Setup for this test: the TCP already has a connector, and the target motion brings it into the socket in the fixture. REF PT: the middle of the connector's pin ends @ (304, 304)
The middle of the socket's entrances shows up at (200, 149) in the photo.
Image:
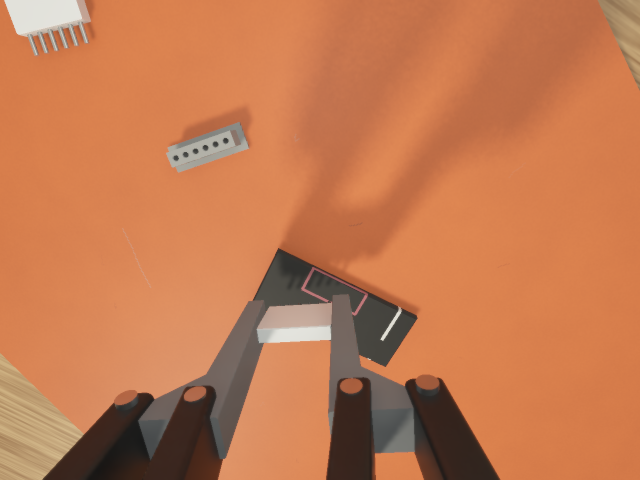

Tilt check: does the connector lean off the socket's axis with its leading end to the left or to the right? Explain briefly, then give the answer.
Leading end at (304, 304)
20 mm back along its center line: (296, 327)
If it were straight, that would be at (298, 334)
The difference has a component of 1.8 px to the left
At about 3.28 px/mm, that's 1.8 / 3.28 = 0.5 mm
Its back end leans asin(0.5 / 20) = 1° that way, so its leading end points to the right
Answer: right
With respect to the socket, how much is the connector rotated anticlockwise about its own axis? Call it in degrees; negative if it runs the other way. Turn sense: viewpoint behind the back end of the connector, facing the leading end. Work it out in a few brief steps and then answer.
Across its leading end, its midline runs from (278, 305) to (330, 302)
Matched to the socket, that would run from (280, 310) to (329, 297)
So it's rolled about 12° clockwise
Answer: -12
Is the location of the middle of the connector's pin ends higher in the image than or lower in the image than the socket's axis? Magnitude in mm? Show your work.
Leading end at (304, 304), socket at (200, 149)
Gap along the axis ≈ 0.4 mm
Pushed straight in, it lands at (304, 303)
Its miss has a component of 152.5 px toward the bottom of the picture
Scale that way ≈ 2.87 px/mm
Offset = 152.5 / 2.87 = 53.1 mm
Answer: lower, 53.1 mm
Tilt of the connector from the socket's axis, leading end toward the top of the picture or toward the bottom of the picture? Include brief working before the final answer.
Leading end at (304, 304)
20 mm back along its center line: (296, 327)
If it were straight, that would be at (298, 334)
The difference has a component of 5.9 px toward the top of the picture
At about 2.92 px/mm, that's 5.9 / 2.92 = 2.0 mm
Its back end leans asin(2.0 / 20) = 6° that way, so its leading end points toward the bottom of the picture
Answer: down
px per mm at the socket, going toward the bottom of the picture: 3.2
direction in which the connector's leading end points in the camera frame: [0.08, -0.20, 0.98]
